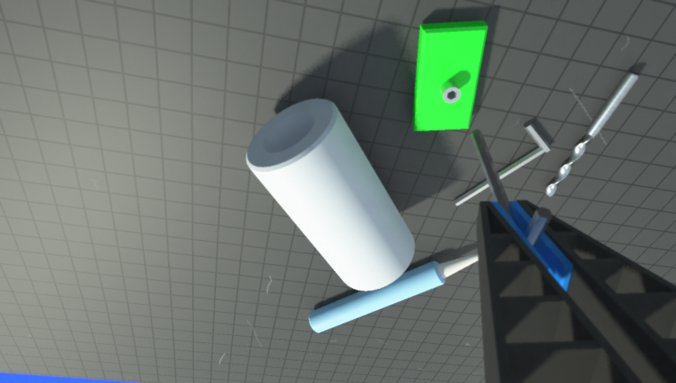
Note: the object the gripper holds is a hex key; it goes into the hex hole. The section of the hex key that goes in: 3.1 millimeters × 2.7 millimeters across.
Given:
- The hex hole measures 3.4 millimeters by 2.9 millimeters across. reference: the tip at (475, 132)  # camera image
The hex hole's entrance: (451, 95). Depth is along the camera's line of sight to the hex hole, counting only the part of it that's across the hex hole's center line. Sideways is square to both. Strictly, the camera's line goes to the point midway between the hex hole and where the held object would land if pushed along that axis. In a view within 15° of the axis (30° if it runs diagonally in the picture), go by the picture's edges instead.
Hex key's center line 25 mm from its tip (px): (500, 198)
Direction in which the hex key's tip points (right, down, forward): [-0.02, -0.74, 0.68]
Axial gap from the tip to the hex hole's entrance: 23.6 mm
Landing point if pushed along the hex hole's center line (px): (456, 92)
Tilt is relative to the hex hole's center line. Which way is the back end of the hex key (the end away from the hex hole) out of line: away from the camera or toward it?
Away from the camera
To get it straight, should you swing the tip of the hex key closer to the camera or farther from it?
farther
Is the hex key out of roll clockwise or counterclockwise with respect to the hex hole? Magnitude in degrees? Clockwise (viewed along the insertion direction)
Hard to tell from this view: probably between 20.0 degrees clockwise and 10.0 degrees counterclockwise. A closer look or another angle would help.
